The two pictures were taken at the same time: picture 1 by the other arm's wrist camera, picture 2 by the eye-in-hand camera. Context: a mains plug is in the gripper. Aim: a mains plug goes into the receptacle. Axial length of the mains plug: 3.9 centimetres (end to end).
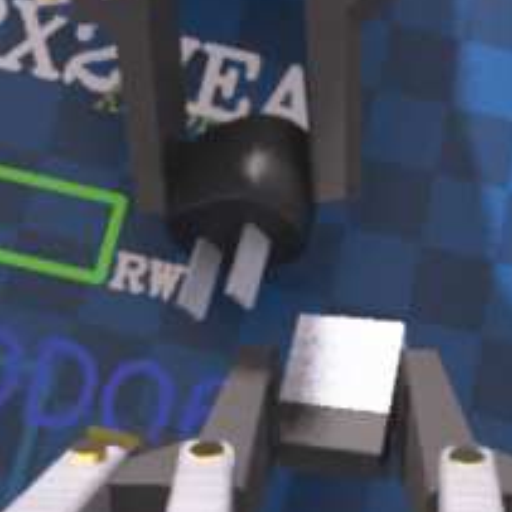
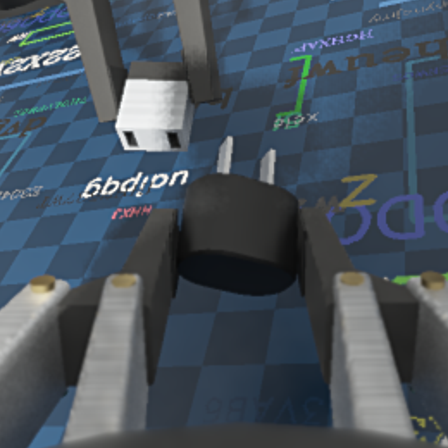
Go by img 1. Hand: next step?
Roll the mains plug 26° counterclockwise, as seen from its tail end. Move the mains plug 27 mm right and 8 mm closer to the camera. Then guide it straight in.

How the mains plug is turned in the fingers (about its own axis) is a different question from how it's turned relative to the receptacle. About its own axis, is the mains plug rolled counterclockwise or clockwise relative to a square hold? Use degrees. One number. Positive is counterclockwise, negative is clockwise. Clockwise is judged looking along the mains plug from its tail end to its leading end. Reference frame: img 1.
-22

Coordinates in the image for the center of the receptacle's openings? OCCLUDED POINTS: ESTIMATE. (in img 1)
[354, 335]

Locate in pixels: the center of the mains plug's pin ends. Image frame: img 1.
[213, 307]

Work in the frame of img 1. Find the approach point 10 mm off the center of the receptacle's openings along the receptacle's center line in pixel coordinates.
[363, 290]

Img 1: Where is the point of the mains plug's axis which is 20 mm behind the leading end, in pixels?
[238, 225]

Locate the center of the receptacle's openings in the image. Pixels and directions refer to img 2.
[152, 139]

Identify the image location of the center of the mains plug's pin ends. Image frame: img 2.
[247, 148]

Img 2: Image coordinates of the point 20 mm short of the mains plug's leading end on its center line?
[241, 210]

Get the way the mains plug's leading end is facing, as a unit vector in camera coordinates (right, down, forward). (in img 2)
[0.09, -0.86, 0.51]

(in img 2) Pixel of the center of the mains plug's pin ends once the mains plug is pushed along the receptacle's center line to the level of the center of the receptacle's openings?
[248, 140]

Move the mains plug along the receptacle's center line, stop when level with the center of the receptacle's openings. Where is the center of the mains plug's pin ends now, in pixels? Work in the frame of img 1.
[209, 318]
